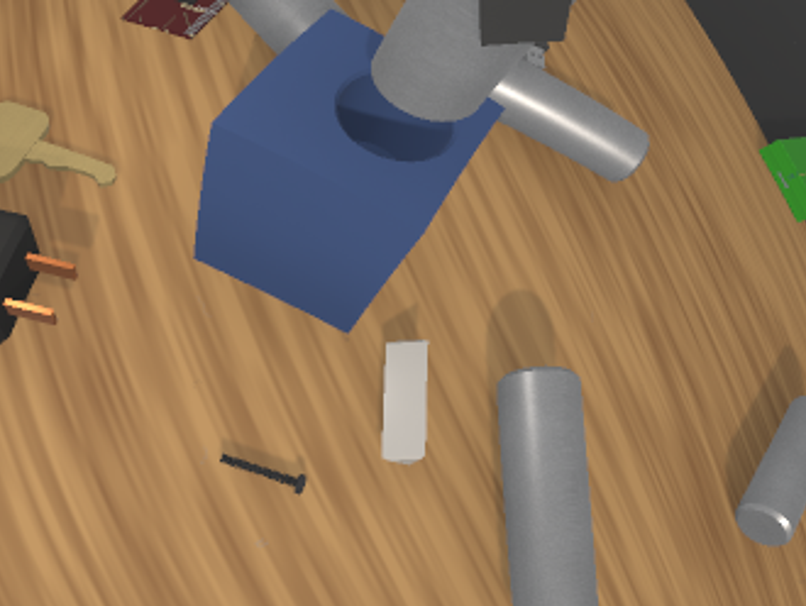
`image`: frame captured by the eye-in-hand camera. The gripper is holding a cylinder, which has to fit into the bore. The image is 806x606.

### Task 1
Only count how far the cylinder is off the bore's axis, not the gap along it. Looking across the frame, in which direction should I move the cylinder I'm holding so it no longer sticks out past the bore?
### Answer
To the left.
